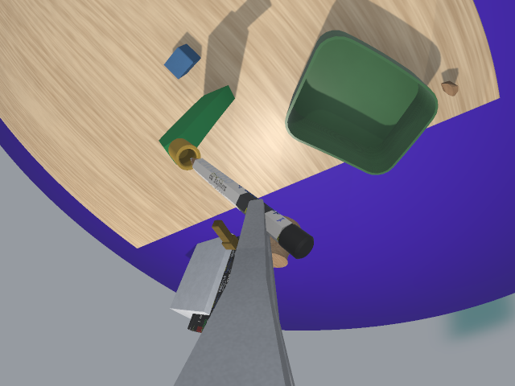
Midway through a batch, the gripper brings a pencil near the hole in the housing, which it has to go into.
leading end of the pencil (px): (191, 158)
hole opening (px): (188, 157)
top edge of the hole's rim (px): (187, 149)
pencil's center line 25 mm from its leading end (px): (206, 170)
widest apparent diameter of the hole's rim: 18 px
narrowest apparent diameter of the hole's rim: 17 px
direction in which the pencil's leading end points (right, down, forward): [-0.60, -0.42, 0.68]
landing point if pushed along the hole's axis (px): (188, 156)

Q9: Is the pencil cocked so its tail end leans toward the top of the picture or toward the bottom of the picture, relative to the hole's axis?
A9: down

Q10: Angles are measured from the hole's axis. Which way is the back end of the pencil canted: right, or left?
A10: It's canted right.

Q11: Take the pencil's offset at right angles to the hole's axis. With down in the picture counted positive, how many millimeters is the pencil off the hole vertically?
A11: -1.2 mm

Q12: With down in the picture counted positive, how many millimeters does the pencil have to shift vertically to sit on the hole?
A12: 1.2 mm
